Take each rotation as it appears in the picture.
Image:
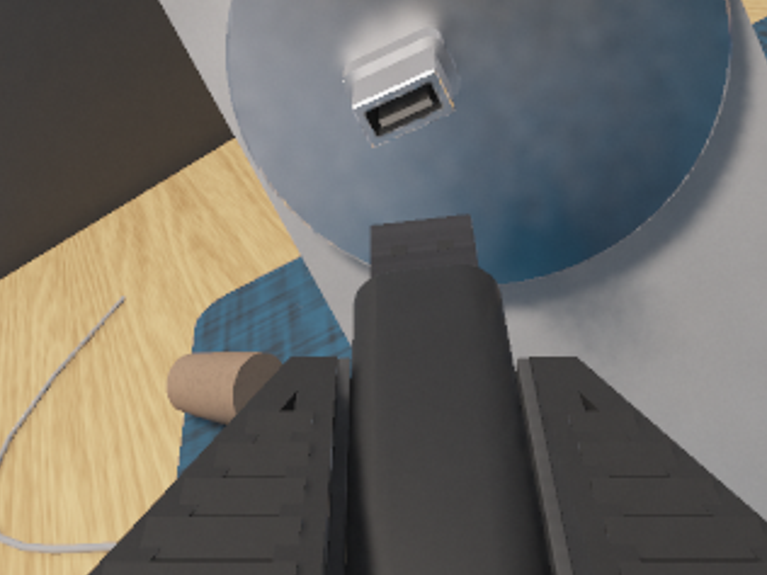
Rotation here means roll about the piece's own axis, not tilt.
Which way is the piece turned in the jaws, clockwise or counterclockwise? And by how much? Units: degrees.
8° counterclockwise
